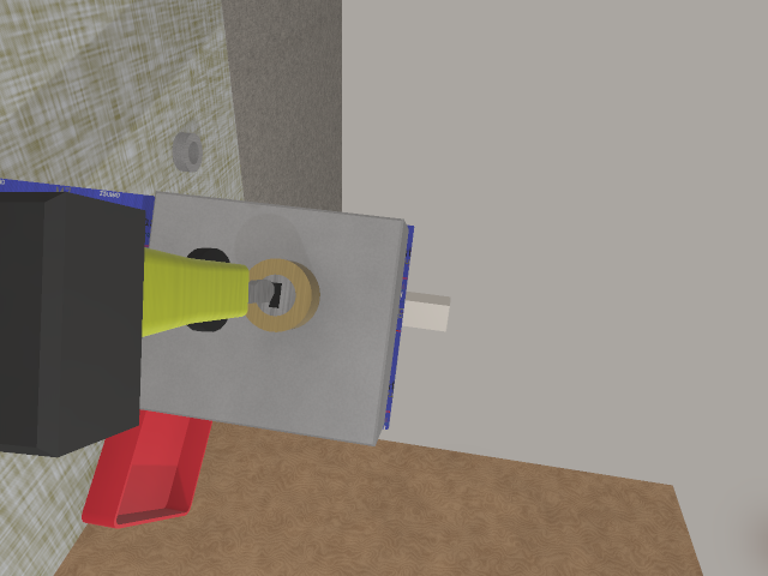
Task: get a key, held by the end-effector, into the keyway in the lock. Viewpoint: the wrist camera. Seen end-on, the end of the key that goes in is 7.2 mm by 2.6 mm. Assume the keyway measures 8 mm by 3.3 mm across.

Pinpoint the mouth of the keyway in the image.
(275, 295)
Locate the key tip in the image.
(270, 289)
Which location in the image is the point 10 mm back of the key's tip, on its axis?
(255, 289)
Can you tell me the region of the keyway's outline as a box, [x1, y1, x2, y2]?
[268, 282, 282, 308]
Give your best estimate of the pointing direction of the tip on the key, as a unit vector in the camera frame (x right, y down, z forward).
[0.19, 0.01, 0.98]
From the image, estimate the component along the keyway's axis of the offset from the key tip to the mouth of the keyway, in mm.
9.5
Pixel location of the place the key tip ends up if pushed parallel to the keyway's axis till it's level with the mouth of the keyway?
(279, 290)
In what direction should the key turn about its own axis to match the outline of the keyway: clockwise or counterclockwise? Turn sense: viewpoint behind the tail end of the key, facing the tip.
clockwise
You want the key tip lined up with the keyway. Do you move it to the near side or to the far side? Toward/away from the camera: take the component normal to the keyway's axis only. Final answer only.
far side
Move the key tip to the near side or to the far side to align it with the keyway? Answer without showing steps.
far side
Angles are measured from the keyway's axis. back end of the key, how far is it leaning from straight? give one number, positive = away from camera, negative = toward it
+5.1°
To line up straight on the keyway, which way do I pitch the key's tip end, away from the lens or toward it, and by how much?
Away from the lens, 5.1°
